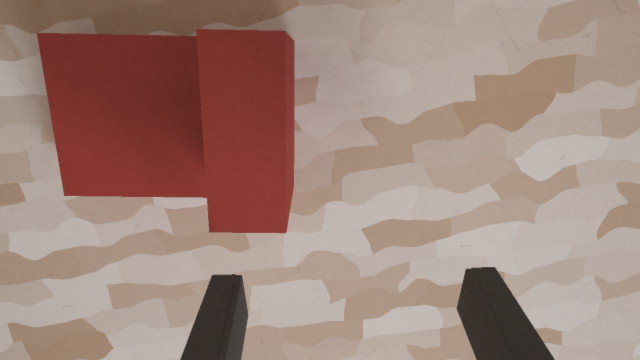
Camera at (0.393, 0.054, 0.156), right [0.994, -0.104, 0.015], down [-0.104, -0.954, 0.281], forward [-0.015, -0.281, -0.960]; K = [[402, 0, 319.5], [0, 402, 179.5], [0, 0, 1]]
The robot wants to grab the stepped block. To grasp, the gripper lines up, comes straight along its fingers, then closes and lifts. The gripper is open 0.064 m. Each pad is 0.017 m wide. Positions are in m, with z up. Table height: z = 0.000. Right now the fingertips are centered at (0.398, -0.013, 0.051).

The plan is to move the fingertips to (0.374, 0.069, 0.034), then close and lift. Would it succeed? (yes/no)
yes

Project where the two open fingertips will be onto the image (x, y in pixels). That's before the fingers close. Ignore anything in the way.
(127, 17) and (354, 11)

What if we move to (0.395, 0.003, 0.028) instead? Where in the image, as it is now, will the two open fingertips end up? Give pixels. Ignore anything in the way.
(240, 216) and (427, 211)

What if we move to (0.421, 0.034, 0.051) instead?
(303, 131) and (545, 125)
